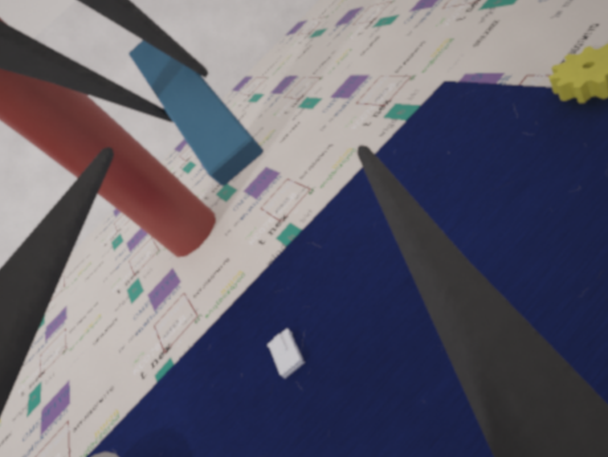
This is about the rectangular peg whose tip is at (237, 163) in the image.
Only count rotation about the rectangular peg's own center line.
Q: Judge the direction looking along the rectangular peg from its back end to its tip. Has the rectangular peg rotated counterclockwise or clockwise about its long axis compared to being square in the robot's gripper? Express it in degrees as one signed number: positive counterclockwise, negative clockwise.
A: 20

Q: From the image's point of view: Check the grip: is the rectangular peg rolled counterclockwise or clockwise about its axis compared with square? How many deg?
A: clockwise, 20°

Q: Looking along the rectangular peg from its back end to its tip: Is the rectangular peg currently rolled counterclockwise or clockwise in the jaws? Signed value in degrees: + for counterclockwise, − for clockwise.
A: 20

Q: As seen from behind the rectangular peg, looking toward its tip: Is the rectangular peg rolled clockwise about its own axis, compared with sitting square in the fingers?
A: no
